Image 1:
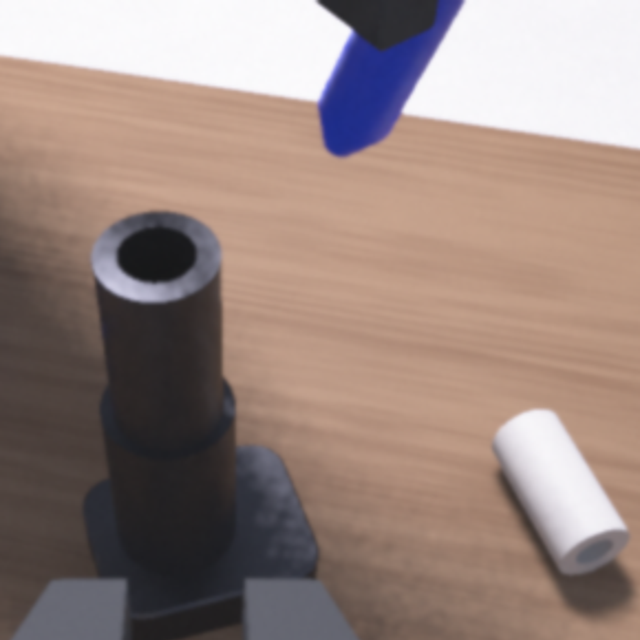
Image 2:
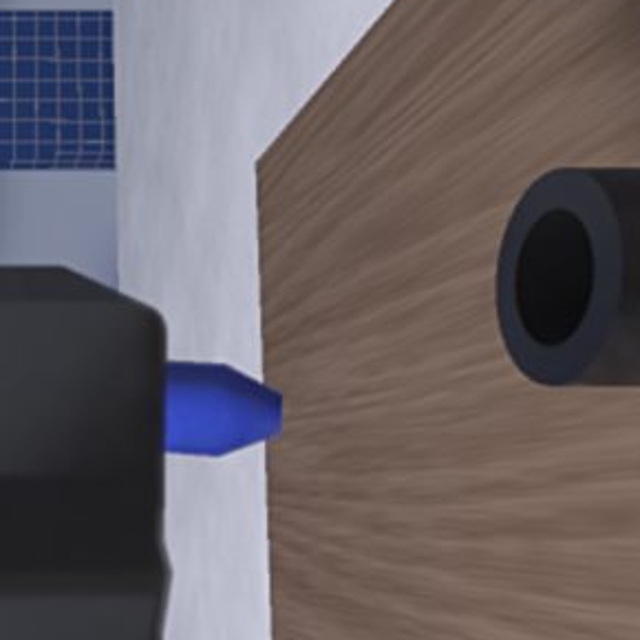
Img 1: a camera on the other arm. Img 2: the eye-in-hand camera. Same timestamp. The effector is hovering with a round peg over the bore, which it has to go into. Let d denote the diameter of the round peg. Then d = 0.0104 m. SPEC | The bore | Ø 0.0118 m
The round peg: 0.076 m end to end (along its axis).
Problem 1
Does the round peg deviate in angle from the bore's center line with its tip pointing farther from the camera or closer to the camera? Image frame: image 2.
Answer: closer
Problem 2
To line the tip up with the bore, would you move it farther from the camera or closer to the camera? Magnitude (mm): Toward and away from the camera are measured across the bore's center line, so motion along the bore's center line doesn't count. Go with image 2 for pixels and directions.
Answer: 21.6 mm closer
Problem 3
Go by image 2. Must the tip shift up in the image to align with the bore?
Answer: yes
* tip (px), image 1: (338, 144)
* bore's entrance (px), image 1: (156, 254)
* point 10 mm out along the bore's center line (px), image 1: (152, 199)
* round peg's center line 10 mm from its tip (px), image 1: (366, 91)
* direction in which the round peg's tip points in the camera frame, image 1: [-0.25, 0.38, 0.89]
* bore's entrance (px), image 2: (552, 278)
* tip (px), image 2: (281, 414)
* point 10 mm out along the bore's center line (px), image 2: (435, 277)
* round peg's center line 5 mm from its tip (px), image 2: (233, 411)
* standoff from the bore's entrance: 16.2 mm
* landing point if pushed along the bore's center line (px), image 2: (432, 414)
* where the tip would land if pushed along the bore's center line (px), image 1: (330, 237)
